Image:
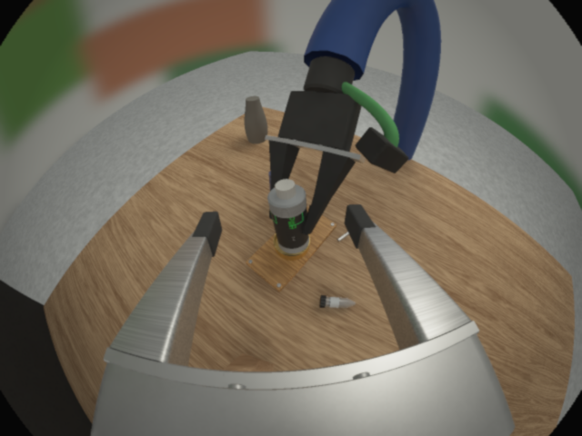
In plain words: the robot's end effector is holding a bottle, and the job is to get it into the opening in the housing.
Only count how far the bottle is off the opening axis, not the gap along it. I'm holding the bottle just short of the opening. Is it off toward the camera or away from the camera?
It's off toward the camera.
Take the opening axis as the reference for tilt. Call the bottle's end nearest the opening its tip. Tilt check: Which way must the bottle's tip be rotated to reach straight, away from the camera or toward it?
The tip must be rotated 10° away from the camera.
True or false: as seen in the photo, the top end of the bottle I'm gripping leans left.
True
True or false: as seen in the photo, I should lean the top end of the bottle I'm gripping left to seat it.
False
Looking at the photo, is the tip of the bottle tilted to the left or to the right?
To the right.
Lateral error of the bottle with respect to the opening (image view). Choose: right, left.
Right
